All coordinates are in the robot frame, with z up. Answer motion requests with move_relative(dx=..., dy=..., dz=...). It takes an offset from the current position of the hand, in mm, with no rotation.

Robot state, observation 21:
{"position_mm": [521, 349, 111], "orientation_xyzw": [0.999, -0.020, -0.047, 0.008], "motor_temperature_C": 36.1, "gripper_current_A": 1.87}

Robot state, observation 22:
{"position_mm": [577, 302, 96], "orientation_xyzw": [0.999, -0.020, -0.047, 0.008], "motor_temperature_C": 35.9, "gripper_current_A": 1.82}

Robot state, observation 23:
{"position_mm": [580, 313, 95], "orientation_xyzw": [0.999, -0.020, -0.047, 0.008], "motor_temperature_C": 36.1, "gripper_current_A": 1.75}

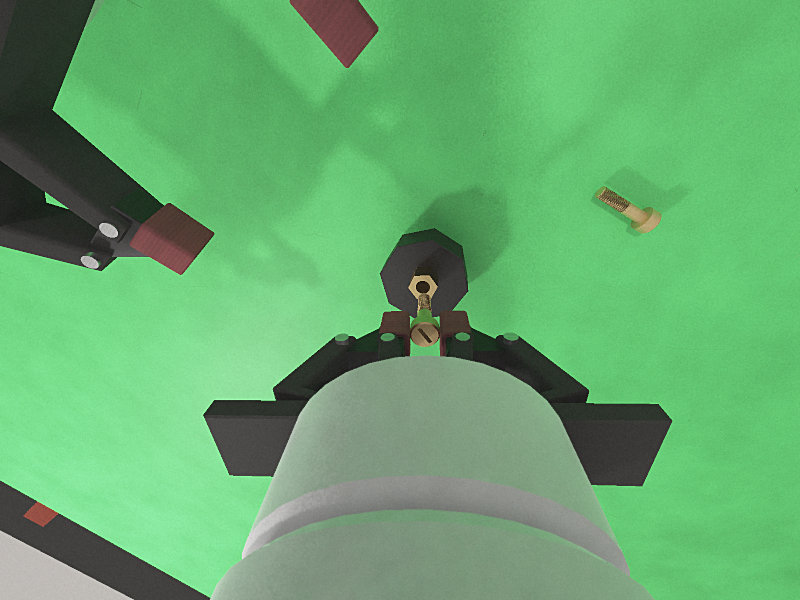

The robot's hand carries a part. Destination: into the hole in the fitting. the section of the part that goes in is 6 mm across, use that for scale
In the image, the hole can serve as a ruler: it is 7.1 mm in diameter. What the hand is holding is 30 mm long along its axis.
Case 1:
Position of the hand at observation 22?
[577, 302, 96]

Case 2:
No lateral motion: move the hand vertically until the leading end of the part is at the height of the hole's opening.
move_relative(dx=0, dy=0, dz=-14)
